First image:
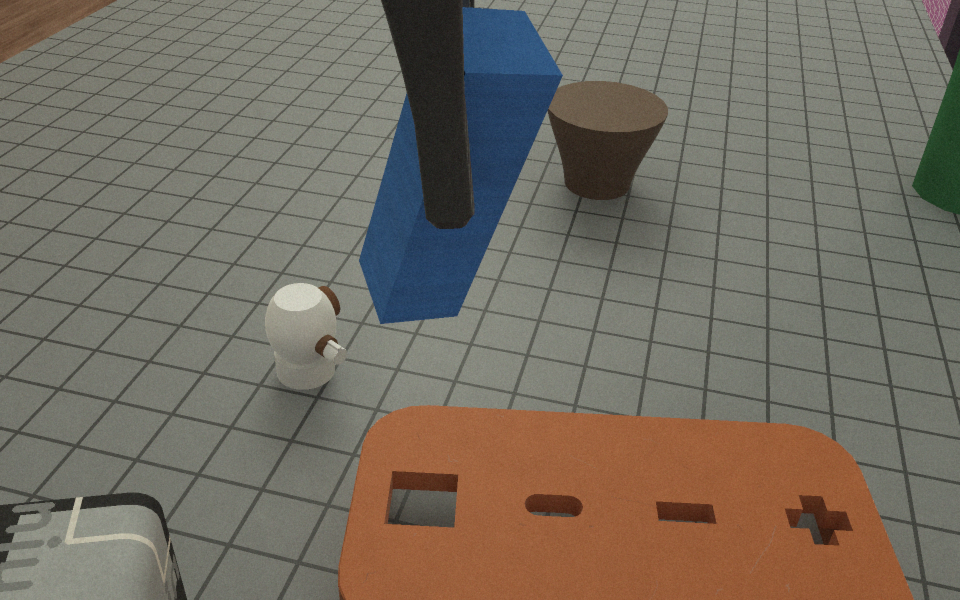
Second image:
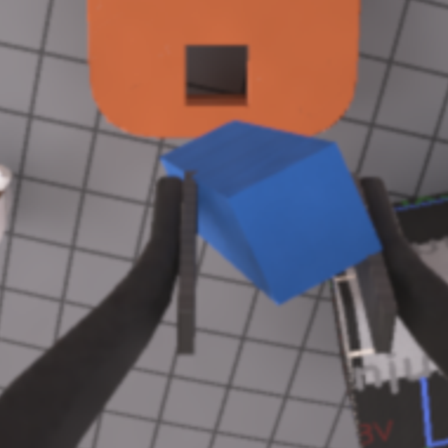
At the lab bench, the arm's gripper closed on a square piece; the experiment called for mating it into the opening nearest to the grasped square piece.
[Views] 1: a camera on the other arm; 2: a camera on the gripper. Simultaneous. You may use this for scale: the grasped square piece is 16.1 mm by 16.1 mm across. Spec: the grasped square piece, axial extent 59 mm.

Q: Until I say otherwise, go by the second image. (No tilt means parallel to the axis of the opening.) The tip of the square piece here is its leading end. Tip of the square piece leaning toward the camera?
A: No
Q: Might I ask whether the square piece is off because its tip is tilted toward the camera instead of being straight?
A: No
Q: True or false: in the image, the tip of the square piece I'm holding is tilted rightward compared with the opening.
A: False
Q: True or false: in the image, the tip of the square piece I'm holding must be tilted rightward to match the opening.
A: True
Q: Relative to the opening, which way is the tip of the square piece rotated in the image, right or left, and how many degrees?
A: Left, 12 degrees
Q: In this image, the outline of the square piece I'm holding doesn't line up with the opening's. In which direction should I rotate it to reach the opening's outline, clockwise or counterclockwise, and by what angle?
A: Clockwise, 24°.
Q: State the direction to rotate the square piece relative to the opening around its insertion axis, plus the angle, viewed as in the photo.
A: clockwise, 24°
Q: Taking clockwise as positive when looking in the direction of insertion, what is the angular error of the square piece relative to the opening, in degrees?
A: -24°
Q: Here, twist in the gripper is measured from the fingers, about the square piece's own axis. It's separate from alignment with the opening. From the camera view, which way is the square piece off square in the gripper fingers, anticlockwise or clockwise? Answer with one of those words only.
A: anticlockwise
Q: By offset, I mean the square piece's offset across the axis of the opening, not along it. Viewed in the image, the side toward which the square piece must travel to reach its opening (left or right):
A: Right
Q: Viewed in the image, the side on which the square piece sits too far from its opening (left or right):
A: Left
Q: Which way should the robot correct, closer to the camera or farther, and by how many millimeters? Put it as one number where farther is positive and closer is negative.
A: -2.7 mm
